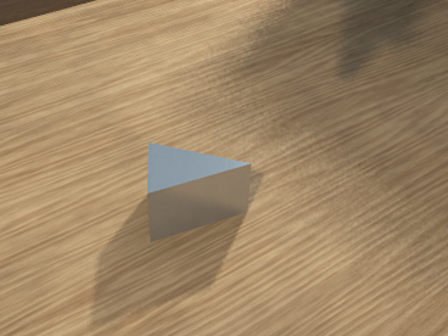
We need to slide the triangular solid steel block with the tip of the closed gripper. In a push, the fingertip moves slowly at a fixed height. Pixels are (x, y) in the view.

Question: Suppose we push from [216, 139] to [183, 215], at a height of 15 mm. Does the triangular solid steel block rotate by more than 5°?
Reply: Yes
